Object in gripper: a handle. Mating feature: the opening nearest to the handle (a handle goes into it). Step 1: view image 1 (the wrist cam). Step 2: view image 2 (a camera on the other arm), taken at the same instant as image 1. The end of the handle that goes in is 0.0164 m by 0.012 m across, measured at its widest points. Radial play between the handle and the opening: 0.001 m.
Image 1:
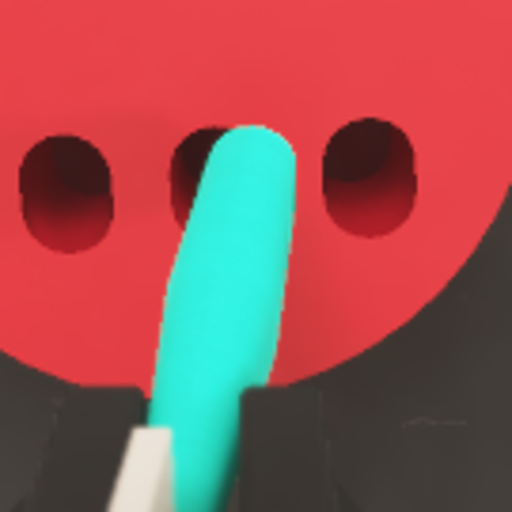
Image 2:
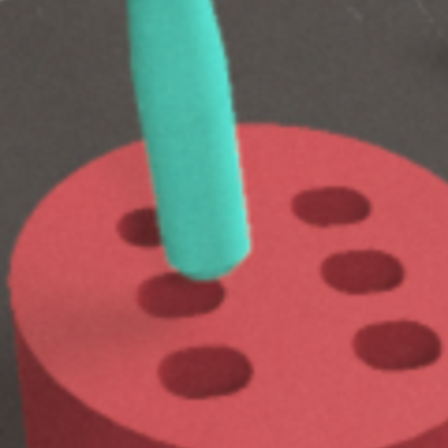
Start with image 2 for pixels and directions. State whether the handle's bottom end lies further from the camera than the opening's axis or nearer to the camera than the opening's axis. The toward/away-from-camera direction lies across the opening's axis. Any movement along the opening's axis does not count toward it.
nearer
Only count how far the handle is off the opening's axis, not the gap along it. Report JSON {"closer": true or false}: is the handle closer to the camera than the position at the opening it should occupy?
{"closer": true}
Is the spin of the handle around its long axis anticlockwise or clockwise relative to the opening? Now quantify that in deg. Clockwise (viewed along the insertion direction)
clockwise, 3 degrees
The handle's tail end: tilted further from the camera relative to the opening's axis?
yes
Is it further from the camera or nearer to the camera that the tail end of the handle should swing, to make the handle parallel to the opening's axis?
nearer
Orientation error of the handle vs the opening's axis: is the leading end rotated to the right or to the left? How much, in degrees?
right, 9 degrees
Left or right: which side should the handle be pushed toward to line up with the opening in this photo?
left
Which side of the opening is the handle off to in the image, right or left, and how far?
Right, 6 mm
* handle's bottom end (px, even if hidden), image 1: [254, 172]
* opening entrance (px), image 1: [217, 187]
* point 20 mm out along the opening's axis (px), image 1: [214, 223]
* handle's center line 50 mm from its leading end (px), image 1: [215, 348]
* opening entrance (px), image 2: [180, 294]
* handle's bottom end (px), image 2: [210, 267]
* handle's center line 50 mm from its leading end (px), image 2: [173, 36]
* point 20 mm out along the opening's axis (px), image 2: [181, 215]
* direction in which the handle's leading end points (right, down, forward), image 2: [0.16, 0.71, 0.68]
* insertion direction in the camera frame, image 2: [0.02, 0.67, 0.75]
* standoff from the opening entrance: 11 mm
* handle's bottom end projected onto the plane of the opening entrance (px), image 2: [208, 309]
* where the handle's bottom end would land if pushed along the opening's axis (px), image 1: [253, 155]
